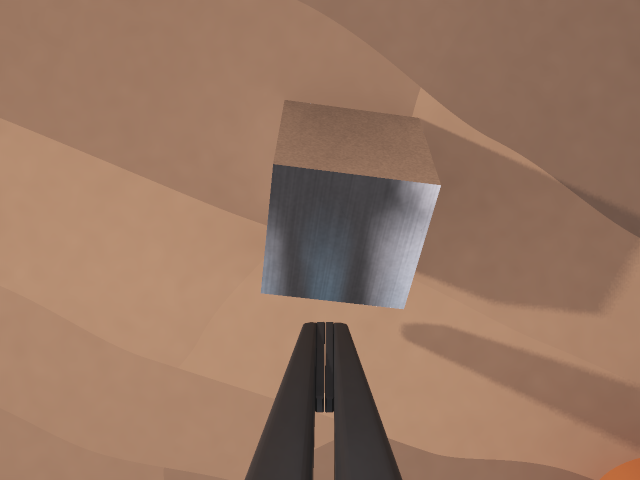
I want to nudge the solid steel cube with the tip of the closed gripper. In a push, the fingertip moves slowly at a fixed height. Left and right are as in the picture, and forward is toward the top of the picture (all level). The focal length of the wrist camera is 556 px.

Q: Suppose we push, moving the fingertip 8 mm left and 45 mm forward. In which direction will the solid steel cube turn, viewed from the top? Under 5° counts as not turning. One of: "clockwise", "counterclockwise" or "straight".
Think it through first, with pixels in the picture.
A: The push goes from (325, 328) to (292, 194).
In the picture, it goes mostly up.
The center of mass is at (342, 202).
The push's line passes left of the center of mass.
Pushing up, left of the center of mass, turns it clockwise.
Answer: clockwise

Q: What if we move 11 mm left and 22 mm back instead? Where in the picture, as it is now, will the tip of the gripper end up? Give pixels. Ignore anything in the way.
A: (288, 378)
